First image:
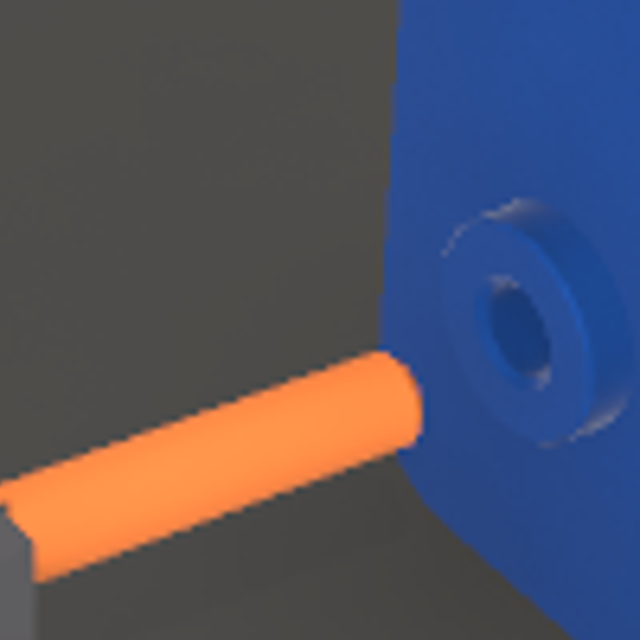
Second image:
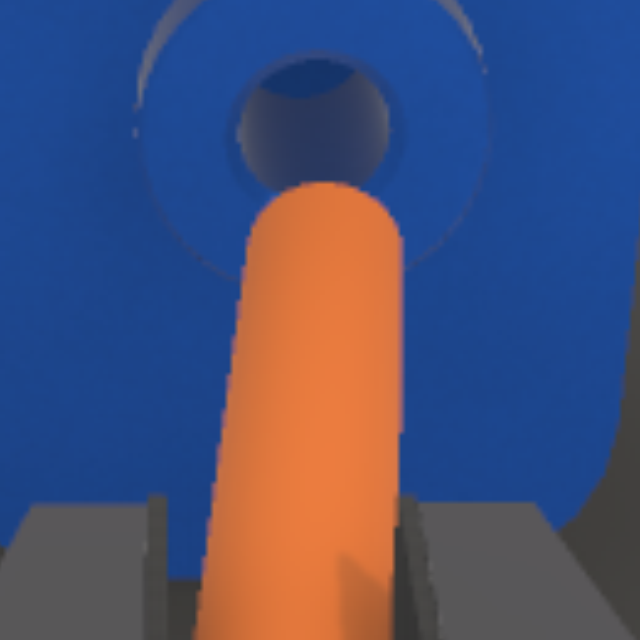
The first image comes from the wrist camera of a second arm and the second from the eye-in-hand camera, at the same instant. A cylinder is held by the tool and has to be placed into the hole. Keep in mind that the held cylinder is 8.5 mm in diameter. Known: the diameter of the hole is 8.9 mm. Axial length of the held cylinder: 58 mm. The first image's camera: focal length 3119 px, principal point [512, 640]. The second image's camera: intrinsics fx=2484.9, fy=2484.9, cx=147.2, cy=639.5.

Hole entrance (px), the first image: [512, 334]
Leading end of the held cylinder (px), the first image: [403, 394]
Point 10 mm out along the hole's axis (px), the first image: [422, 373]
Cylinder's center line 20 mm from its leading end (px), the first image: [201, 467]
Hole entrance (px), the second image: [315, 137]
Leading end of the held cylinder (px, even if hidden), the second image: [325, 245]
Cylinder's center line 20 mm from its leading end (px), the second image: [312, 420]
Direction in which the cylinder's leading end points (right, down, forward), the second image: [0.09, -0.55, 0.83]
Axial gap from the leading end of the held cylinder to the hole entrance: 11.9 mm
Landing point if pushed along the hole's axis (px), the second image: [313, 161]
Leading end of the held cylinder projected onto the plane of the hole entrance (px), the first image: [510, 347]
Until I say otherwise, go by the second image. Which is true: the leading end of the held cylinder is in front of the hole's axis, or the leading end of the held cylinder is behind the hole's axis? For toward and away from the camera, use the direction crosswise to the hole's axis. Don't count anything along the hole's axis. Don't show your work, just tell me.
Behind
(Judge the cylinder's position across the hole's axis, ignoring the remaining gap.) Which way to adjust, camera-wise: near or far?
Near.
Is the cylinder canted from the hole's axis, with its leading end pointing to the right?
Yes
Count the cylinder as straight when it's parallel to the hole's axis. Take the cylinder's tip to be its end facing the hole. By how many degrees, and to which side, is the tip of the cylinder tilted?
5° to the right
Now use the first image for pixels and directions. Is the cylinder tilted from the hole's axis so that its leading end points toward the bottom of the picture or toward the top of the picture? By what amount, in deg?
Down, 3°
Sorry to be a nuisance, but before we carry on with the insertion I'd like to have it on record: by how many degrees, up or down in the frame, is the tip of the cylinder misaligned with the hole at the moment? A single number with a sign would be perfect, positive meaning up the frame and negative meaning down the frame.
-3°
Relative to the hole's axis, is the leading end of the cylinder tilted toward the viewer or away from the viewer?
Toward
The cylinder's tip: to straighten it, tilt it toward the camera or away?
Away, by 4°.
